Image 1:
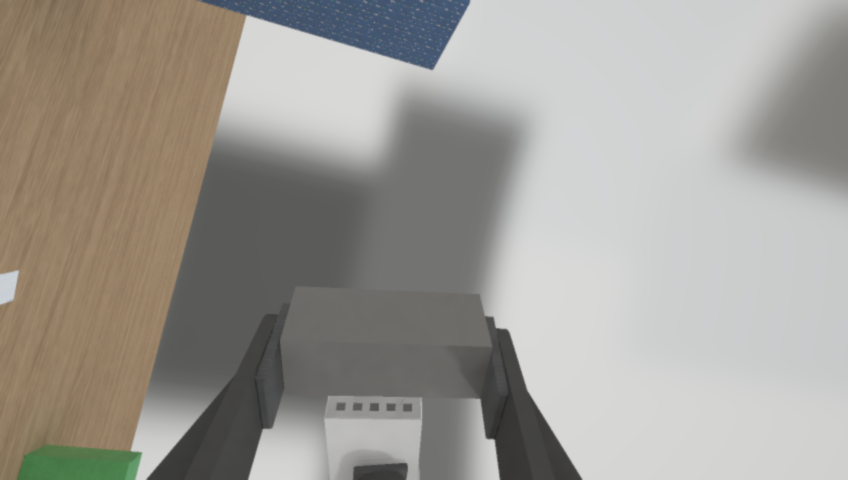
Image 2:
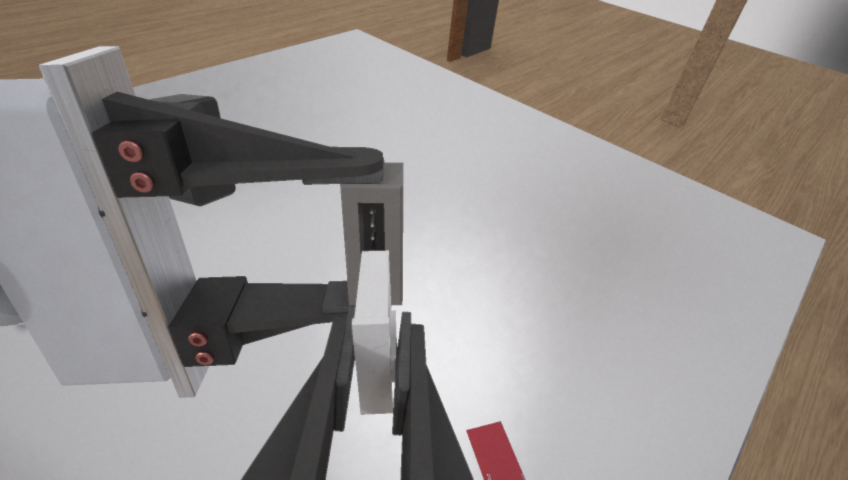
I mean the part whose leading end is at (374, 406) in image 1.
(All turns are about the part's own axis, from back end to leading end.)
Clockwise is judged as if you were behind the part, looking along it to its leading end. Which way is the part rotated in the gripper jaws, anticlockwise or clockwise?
Anticlockwise
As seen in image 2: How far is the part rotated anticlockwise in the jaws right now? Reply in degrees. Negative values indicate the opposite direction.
+7
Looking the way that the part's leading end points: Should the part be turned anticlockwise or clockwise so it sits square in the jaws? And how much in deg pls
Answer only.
7 degrees clockwise
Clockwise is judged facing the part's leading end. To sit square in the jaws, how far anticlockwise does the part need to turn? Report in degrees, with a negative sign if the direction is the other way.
+7
